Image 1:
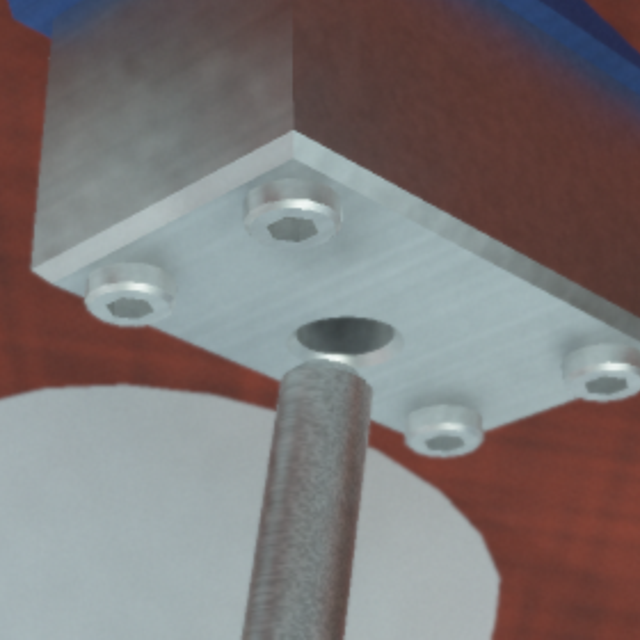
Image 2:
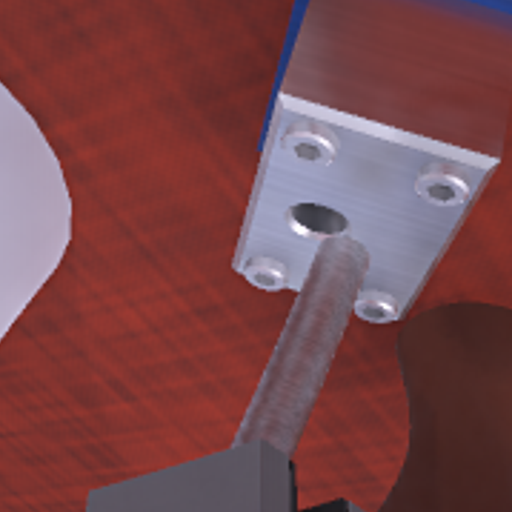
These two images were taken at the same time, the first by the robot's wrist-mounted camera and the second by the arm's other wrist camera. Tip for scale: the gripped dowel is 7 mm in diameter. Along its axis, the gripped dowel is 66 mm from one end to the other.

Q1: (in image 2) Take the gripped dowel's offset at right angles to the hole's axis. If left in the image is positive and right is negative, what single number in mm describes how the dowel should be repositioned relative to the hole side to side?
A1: +4.7 mm

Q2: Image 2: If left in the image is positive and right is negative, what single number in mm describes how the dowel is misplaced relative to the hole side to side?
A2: -4.7 mm

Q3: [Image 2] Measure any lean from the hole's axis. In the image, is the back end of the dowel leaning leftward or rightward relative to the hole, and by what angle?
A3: Leftward, 6°

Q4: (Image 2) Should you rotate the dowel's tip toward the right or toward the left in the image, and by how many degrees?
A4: Toward the left, 6°

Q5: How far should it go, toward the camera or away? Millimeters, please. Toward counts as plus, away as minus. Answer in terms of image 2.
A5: -6.4 mm

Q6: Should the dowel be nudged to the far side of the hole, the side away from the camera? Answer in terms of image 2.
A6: Yes

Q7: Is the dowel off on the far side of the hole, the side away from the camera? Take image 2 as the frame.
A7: No

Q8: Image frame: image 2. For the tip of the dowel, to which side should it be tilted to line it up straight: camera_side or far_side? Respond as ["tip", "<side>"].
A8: ["tip", "camera_side"]
